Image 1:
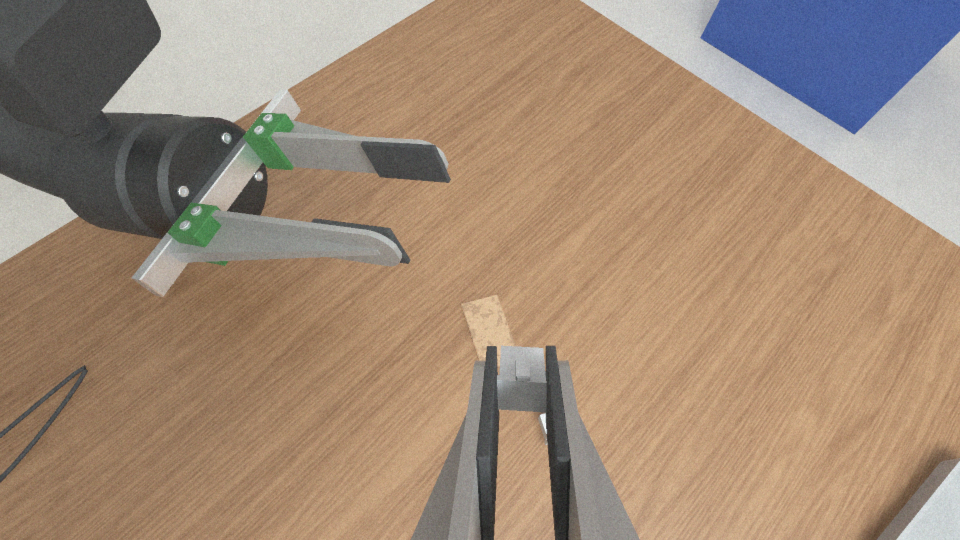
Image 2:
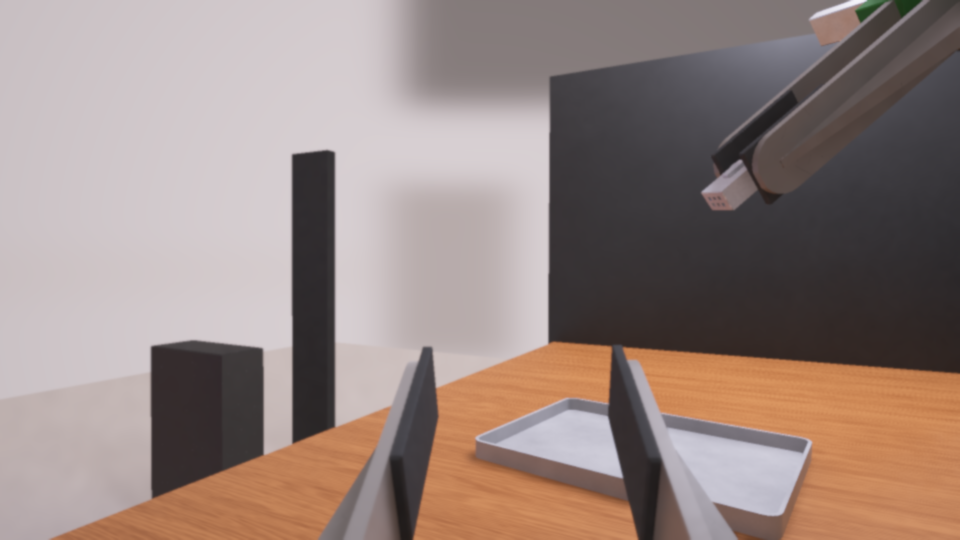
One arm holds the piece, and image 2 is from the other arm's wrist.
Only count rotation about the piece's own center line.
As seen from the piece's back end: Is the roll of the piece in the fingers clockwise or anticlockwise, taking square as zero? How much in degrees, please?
4.2° clockwise
